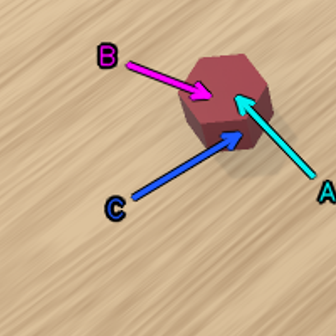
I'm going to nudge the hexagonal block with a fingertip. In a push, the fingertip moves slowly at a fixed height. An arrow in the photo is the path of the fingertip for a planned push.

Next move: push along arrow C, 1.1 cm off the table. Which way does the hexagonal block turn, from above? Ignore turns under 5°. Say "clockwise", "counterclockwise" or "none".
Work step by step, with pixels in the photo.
The push goes from [134, 197] to [238, 134].
In the photo, it goes mostly right.
The center of mass is at [226, 103].
The push's line passes below the center of mass.
Pushing right, below the center of mass, turns it counterclockwise.
Answer: counterclockwise
